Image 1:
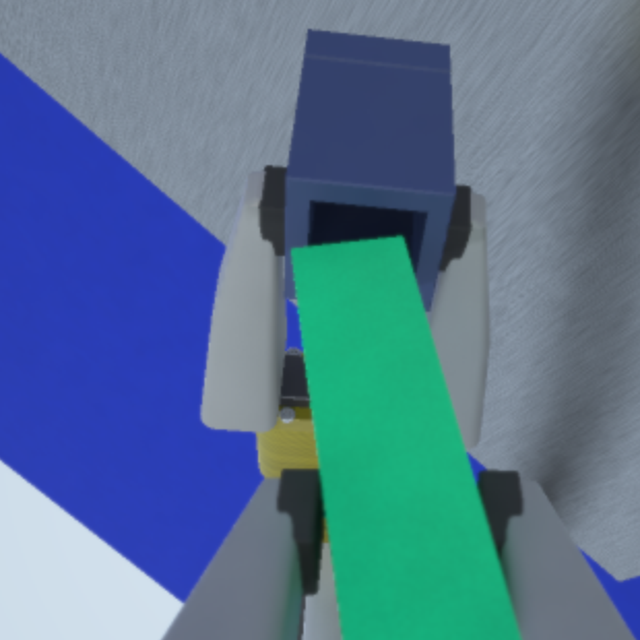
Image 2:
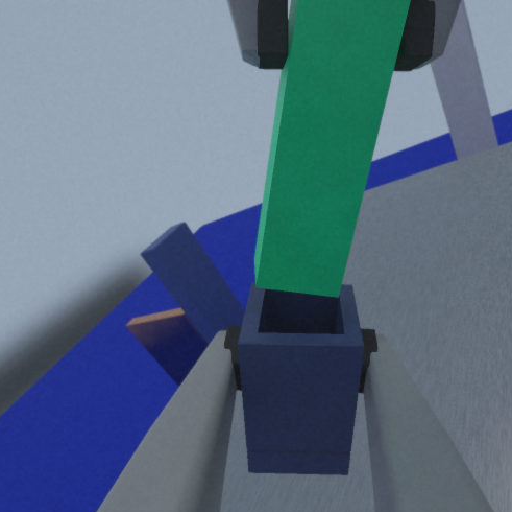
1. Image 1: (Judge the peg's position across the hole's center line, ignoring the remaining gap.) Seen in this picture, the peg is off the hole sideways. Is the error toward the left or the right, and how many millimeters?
Toward the left, 2.5 mm
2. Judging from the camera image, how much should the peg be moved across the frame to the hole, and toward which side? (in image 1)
2.5 mm toward the right
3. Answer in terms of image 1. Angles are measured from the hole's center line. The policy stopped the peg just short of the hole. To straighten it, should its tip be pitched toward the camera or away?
Its tip should be pitched toward the camera.
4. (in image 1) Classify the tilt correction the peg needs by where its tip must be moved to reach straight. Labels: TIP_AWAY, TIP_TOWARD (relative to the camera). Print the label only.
TIP_TOWARD
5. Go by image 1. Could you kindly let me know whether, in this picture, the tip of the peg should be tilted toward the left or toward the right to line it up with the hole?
The tip should be tilted toward the right.
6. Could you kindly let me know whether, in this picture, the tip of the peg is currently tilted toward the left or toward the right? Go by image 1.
The tip is tilted toward the left.
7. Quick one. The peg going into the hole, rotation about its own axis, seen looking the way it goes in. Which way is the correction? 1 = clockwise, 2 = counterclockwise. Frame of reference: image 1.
1
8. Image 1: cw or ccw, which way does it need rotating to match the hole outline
cw
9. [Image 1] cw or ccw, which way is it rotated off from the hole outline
ccw
